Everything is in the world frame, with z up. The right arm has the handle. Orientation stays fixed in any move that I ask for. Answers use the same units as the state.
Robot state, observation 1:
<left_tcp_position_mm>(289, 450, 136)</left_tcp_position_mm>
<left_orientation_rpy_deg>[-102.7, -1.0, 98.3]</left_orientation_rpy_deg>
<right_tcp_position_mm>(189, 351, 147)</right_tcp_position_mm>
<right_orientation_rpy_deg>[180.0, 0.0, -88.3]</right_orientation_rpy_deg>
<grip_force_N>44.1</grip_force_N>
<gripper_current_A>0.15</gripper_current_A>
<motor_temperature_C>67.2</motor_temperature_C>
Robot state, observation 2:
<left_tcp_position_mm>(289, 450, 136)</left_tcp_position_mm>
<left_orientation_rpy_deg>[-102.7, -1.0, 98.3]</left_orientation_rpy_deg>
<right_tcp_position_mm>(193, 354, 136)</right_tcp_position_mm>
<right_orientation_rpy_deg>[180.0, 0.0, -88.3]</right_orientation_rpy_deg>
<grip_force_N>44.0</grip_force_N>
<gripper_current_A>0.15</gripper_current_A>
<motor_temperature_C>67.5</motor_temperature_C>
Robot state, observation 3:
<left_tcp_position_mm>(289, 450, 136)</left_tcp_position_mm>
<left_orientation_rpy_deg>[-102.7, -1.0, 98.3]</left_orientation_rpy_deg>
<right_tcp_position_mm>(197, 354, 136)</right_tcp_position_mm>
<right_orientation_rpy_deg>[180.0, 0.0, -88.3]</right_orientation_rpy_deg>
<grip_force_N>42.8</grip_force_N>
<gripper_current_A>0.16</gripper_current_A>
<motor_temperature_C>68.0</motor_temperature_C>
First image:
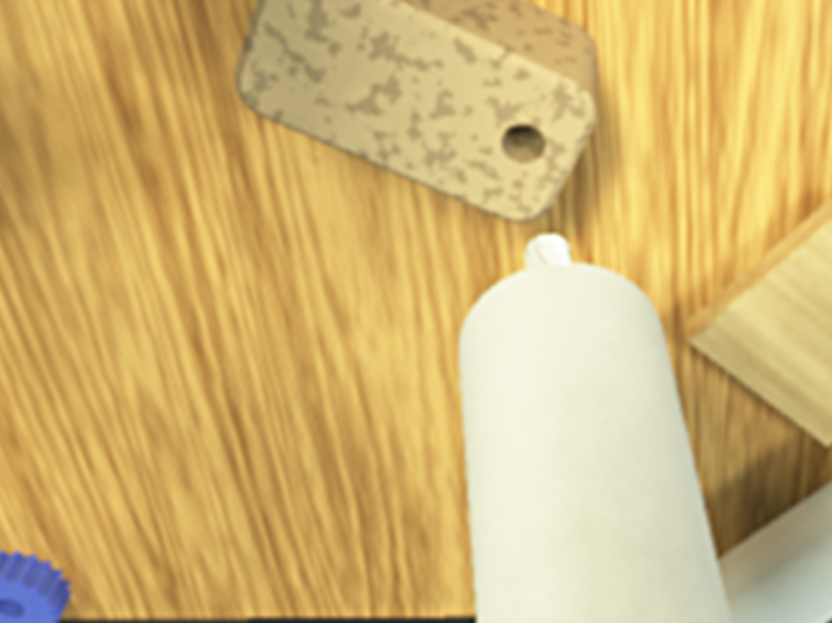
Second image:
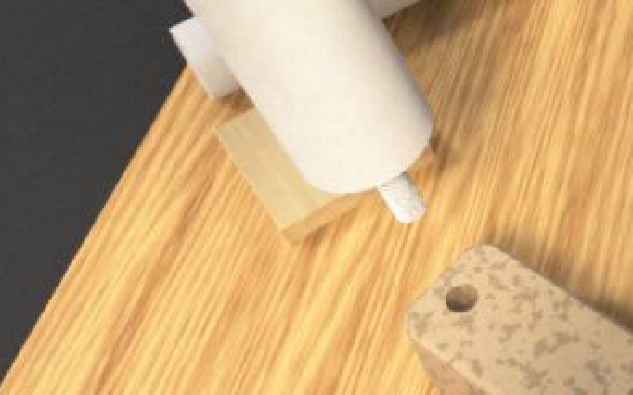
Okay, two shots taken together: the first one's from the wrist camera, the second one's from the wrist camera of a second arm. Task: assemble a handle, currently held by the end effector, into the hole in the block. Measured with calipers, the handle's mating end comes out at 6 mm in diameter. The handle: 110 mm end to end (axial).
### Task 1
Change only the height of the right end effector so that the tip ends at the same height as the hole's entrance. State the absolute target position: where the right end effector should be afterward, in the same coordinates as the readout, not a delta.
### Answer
(197, 354, 109)
